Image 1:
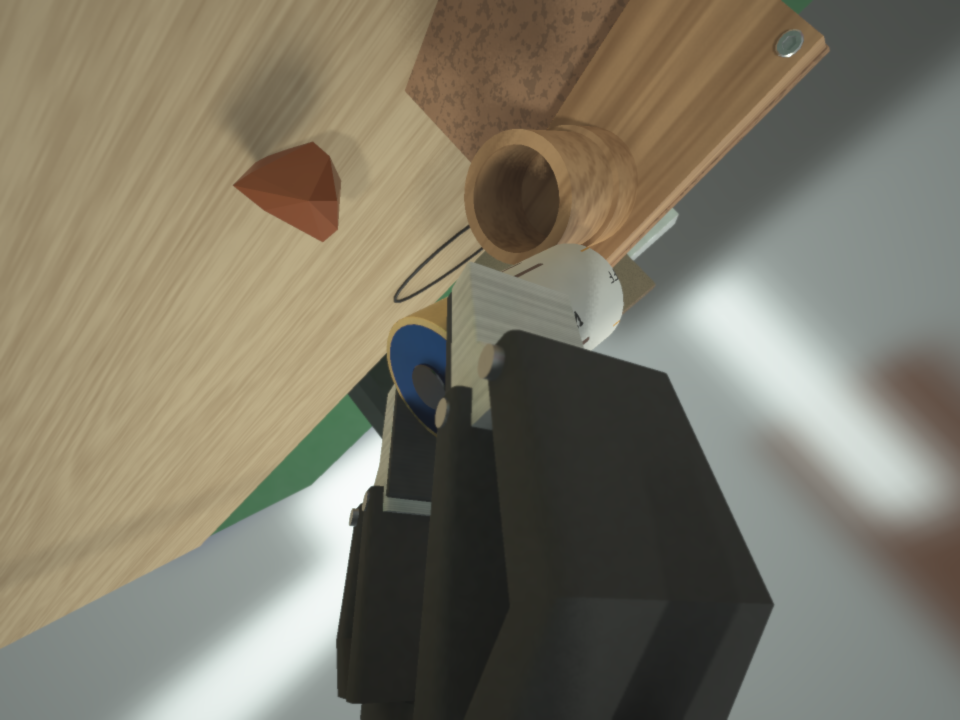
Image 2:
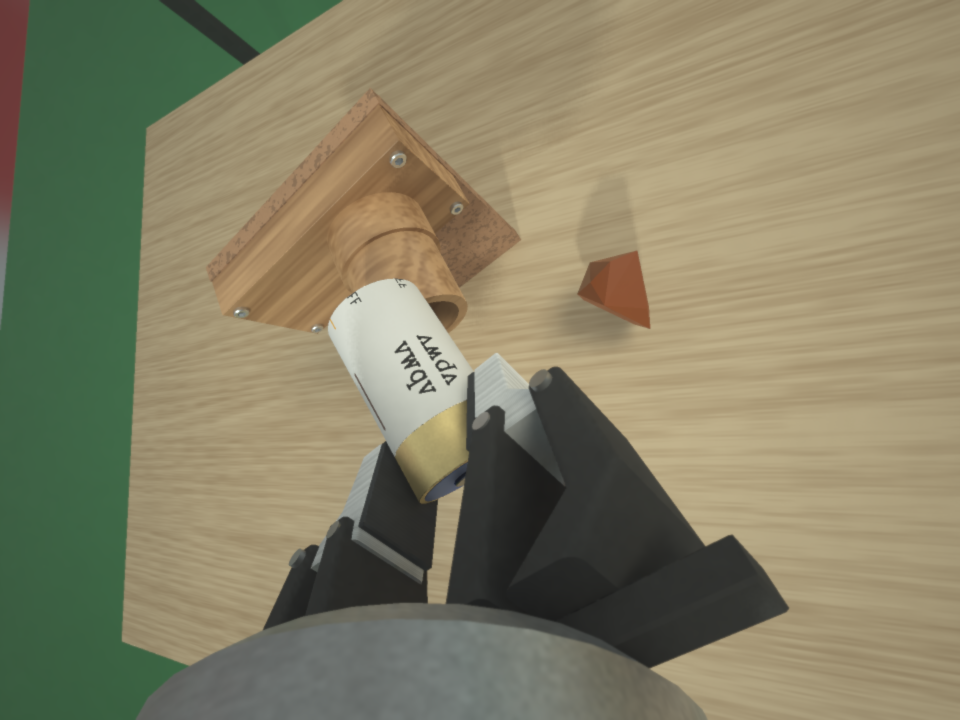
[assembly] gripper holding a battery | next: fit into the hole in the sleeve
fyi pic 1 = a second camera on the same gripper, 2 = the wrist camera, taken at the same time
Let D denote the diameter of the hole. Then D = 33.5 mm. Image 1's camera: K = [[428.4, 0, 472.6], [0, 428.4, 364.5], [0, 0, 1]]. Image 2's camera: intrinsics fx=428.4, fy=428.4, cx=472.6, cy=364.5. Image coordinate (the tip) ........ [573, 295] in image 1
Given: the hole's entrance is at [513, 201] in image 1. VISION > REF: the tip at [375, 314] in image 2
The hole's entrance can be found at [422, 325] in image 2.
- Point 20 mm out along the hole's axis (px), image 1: [476, 207]
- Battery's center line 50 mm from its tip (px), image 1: [465, 364]
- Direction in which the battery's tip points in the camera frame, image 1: [0.66, -0.43, 0.61]
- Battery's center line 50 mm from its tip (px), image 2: [451, 439]
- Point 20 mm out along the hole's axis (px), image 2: [442, 366]
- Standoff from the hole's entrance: 5.7 mm
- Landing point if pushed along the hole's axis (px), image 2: [369, 300]
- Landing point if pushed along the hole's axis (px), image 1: [581, 291]
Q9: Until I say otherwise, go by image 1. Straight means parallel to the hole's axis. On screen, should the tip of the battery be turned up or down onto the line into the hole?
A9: down
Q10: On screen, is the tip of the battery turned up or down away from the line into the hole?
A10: up
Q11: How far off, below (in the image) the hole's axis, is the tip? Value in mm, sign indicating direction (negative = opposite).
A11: 34.2
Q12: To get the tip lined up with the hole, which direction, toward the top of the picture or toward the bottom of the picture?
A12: Up
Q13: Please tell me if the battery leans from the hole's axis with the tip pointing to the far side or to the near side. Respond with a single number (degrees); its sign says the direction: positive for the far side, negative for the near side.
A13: -6
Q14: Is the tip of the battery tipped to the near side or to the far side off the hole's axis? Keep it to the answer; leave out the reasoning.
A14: Near side
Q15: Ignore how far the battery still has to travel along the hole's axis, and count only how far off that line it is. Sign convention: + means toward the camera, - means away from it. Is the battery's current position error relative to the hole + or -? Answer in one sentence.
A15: The error is +.
